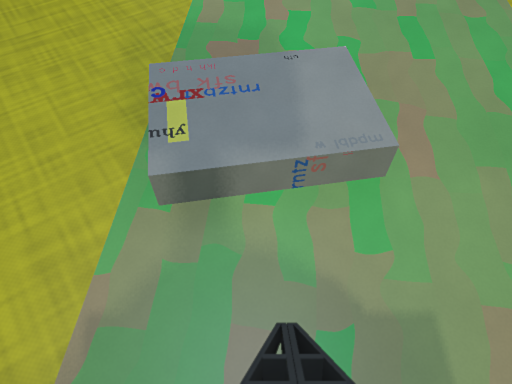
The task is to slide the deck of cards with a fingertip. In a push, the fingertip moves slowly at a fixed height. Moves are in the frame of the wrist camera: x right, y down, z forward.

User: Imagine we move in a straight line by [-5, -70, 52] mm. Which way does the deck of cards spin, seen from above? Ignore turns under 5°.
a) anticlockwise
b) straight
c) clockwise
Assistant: b
